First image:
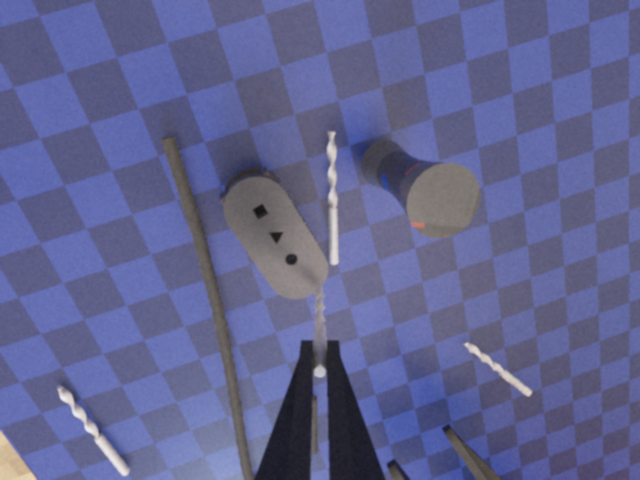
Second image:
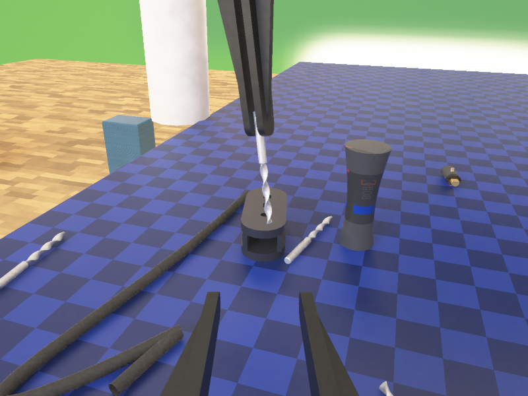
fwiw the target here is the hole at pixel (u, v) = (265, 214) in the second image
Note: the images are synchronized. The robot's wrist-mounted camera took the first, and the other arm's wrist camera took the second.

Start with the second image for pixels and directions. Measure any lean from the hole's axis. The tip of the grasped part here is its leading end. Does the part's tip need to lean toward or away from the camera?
It needs to lean away from the camera.
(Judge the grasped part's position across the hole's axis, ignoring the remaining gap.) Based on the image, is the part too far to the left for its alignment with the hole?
No
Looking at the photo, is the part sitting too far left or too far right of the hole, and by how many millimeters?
Too far right, 2.8 mm
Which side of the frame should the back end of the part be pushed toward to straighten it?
Right
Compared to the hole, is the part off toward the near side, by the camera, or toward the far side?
Toward the near side, 18.6 mm.
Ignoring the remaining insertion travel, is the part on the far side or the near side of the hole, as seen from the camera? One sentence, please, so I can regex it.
It is on the near side.
